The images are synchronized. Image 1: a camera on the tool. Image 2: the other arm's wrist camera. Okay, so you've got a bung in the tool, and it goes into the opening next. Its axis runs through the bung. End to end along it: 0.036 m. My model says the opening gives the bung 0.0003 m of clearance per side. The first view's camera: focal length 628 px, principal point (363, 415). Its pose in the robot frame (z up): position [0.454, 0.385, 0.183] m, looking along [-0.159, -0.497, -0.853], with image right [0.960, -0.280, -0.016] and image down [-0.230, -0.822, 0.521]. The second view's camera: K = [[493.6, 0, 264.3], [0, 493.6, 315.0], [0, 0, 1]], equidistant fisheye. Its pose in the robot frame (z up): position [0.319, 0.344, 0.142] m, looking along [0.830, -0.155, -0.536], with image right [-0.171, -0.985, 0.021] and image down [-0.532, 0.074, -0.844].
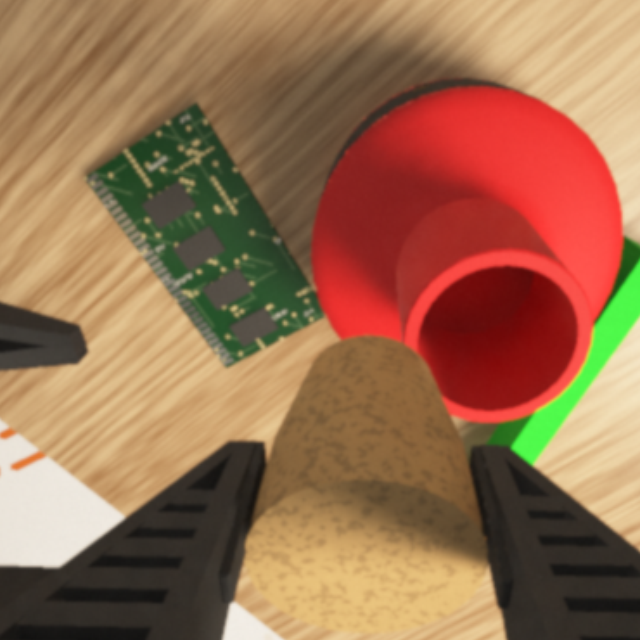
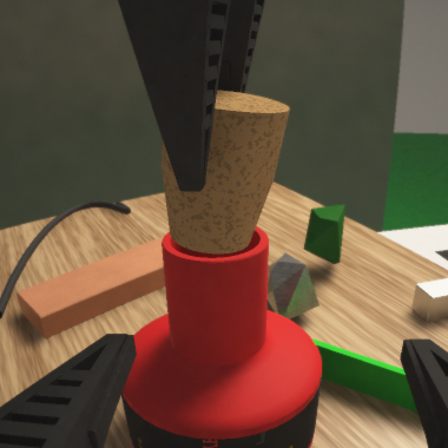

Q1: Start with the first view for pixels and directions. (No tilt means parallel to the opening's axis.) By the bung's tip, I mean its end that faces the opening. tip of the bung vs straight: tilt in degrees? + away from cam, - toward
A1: -8°
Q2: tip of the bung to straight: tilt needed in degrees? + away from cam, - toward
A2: +8°
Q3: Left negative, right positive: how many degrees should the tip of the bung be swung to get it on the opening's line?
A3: -2°
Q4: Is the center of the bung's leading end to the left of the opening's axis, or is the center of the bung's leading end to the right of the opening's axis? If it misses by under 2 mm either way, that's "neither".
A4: left
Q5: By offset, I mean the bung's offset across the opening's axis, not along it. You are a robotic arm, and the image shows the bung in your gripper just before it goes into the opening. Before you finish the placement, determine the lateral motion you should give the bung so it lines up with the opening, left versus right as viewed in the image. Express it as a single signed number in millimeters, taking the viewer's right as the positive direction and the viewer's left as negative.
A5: +23 mm
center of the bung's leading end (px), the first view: (369, 389)
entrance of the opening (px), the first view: (497, 343)
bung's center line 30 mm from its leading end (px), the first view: (366, 527)
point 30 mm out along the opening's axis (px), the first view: (533, 435)
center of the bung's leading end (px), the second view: (210, 235)
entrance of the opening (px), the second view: (215, 238)
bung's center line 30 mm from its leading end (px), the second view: (224, 124)
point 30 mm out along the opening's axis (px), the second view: (213, 145)
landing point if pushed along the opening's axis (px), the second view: (211, 271)
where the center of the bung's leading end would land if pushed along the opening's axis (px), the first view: (369, 360)
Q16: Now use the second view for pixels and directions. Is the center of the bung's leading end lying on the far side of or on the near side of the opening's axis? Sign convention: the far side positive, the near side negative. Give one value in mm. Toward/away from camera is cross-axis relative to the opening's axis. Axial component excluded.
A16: -23
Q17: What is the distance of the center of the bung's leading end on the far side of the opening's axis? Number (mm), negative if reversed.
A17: -23
